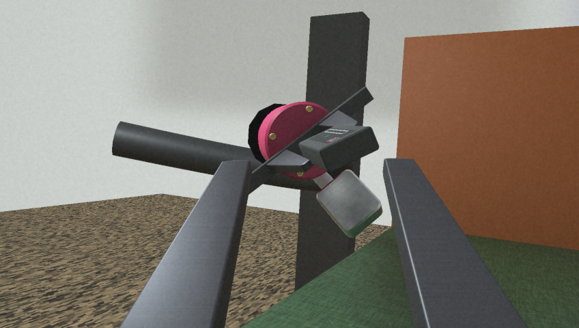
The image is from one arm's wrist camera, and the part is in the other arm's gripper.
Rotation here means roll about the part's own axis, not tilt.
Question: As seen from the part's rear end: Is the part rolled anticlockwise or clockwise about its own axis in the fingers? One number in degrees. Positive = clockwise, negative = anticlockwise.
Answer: -12.3
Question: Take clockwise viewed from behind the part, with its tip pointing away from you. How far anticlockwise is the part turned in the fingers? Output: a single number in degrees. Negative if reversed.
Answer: 12.3
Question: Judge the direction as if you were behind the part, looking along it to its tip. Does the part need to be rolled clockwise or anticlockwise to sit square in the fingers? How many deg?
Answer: Clockwise, 12.3 degrees
